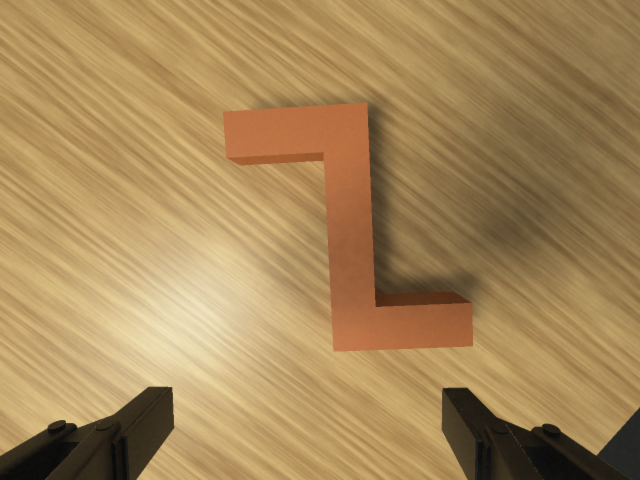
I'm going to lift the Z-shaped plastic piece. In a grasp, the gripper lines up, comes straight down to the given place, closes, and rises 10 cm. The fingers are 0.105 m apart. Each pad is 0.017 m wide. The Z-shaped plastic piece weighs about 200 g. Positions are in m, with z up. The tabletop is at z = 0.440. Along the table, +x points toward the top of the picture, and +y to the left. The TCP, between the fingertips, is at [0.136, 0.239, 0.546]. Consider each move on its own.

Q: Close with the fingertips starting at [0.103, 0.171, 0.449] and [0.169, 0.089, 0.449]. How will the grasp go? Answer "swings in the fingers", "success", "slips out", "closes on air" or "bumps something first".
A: slips out

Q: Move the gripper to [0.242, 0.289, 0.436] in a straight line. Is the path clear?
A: No.

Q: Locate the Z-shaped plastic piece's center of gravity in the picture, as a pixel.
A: [348, 229]

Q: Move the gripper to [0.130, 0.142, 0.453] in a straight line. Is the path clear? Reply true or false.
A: false

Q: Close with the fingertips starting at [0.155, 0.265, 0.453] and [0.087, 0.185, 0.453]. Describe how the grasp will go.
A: A finger catches its edge, and pushes it aside.

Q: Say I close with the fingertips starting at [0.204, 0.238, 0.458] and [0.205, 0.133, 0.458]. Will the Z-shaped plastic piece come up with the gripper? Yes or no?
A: Yes
